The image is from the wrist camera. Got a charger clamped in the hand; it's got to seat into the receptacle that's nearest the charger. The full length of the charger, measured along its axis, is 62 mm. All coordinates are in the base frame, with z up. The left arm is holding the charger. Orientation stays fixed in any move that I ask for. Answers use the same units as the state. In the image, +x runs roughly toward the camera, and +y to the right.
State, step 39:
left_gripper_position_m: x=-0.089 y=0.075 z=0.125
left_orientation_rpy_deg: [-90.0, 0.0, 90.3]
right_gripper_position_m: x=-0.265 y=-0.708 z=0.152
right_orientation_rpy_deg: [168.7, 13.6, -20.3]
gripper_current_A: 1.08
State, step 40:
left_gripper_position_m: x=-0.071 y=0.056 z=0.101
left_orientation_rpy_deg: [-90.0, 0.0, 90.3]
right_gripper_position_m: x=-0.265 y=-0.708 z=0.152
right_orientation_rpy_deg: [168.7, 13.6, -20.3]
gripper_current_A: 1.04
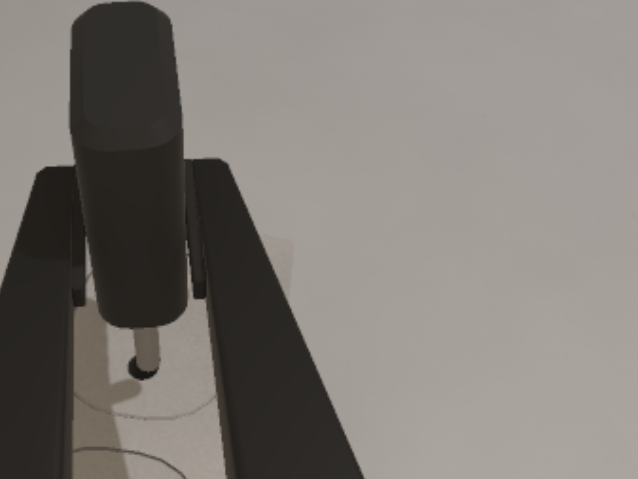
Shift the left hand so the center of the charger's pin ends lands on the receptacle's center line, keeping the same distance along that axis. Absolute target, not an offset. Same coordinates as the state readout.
x=-0.074 y=0.057 z=0.101
